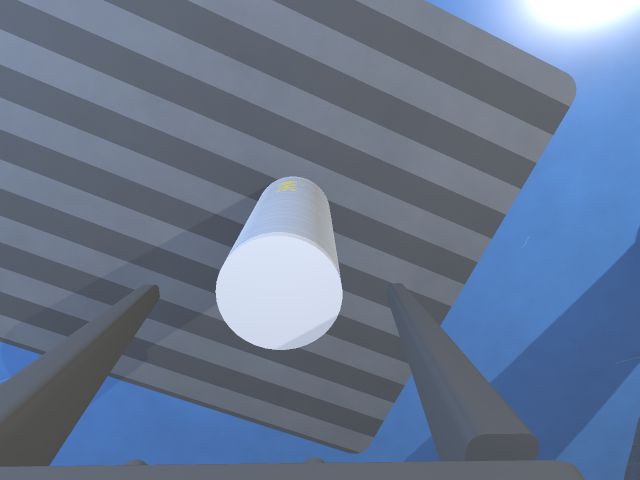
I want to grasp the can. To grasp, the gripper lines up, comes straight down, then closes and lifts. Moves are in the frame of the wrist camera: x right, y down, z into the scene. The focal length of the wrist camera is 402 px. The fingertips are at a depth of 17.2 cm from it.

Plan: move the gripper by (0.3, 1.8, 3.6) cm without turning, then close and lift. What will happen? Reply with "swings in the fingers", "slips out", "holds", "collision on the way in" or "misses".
slips out

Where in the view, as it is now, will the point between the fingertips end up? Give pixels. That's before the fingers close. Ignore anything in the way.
(287, 317)

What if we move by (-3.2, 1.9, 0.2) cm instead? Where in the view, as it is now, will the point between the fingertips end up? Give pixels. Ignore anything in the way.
(199, 334)

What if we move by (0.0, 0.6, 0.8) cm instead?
(275, 301)

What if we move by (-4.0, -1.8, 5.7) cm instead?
(214, 246)

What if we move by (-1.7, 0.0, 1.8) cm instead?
(242, 286)
